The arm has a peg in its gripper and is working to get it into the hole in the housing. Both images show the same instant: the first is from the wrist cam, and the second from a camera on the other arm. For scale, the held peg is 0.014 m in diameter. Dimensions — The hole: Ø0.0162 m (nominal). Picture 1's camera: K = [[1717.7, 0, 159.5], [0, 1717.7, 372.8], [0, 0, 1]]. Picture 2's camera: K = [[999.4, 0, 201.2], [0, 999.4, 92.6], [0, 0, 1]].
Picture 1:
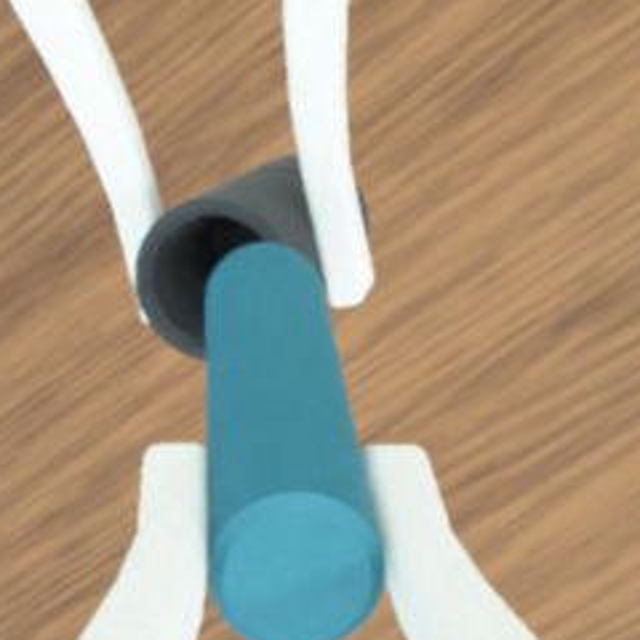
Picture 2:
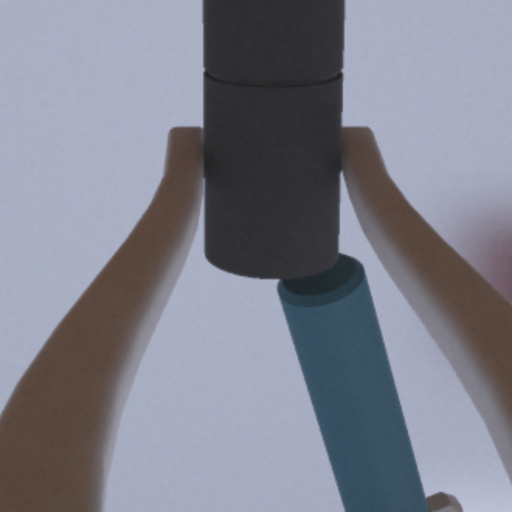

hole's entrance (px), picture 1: (212, 280)
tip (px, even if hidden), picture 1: (264, 296)
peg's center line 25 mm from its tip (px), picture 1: (272, 367)
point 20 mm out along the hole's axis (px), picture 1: (160, 314)
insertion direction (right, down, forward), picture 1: [0.32, -0.24, 0.92]
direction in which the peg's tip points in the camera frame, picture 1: [0.02, -0.34, 0.94]
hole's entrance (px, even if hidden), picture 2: (271, 252)
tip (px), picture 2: (318, 273)
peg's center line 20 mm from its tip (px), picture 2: (348, 375)
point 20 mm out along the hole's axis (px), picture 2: (270, 372)
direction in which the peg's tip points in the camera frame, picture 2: [-0.28, -0.89, -0.35]
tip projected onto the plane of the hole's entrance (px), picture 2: (319, 247)
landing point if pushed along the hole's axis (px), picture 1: (273, 289)
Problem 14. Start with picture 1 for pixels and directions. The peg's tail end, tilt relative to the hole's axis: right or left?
right
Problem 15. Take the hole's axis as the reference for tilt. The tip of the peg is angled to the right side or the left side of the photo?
It is angled to the left side.
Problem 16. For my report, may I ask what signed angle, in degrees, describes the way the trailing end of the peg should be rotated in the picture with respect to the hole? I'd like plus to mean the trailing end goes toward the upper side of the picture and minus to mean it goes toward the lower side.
+5.3°
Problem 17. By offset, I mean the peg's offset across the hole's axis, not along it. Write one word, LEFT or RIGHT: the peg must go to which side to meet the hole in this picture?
LEFT
